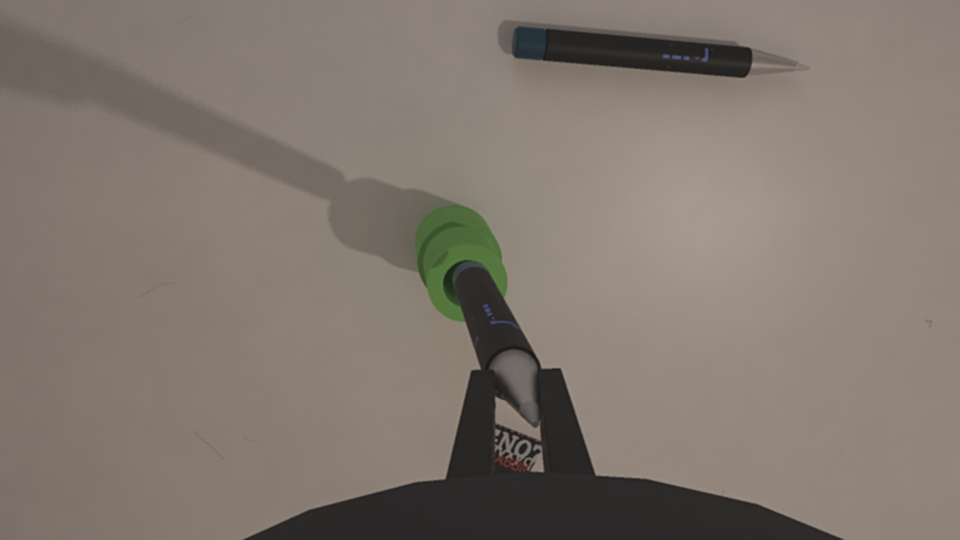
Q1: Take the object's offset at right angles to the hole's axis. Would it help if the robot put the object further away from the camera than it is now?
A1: Yes
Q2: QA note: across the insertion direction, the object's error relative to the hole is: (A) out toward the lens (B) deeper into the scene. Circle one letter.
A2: A
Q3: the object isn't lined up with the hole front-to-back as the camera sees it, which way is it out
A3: forward, toward the camera
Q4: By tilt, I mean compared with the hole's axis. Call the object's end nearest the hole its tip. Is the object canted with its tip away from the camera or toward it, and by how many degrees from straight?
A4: Tip away from the camera, 4.1°
